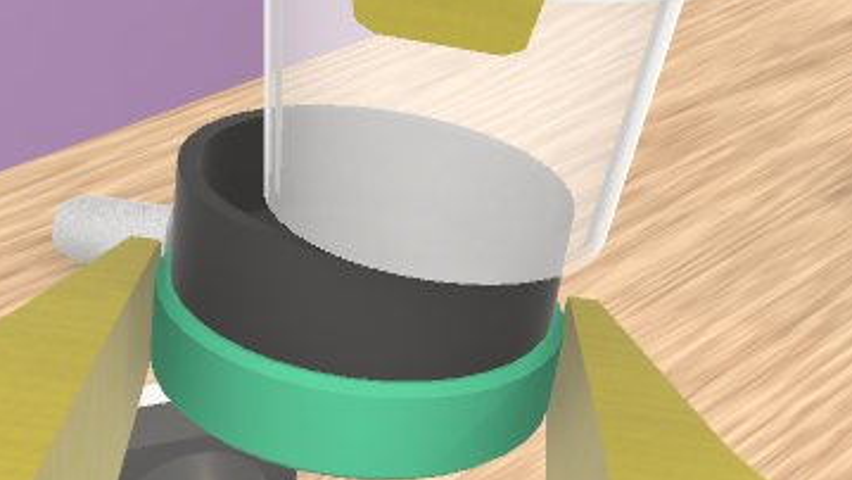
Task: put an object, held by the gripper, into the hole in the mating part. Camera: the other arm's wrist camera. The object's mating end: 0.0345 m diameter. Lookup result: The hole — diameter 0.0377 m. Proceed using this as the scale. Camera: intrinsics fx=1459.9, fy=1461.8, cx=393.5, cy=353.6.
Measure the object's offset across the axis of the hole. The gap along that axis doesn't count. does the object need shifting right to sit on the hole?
no

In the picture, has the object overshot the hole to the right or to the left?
It has overshot to the right.

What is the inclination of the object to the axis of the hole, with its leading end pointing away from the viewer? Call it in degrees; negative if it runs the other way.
0

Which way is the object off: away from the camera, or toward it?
toward

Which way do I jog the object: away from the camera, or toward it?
away
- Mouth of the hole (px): (377, 175)
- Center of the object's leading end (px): (435, 206)
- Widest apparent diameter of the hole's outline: 360 px
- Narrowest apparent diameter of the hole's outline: 135 px
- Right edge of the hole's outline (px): (554, 201)
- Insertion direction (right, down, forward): [-0.13, 0.87, 0.48]
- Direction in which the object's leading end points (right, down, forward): [-0.13, 0.87, 0.48]
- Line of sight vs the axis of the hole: 68 degrees
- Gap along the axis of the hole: 0.6 mm
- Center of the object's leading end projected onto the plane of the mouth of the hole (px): (434, 212)
